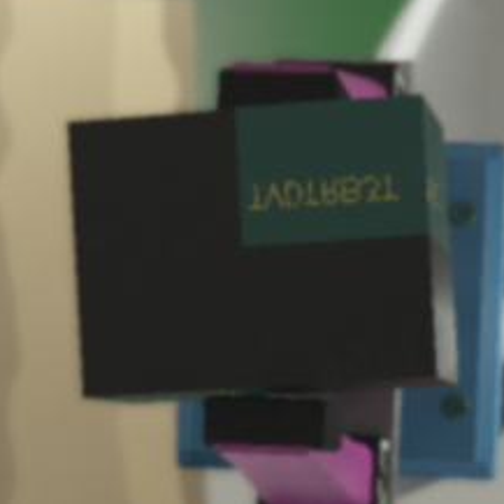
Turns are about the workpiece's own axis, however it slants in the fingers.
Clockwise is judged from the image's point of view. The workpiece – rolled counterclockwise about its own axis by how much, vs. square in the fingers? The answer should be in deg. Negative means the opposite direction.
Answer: 6

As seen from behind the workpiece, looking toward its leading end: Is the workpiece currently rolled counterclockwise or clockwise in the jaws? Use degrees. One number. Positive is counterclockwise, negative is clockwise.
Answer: -6
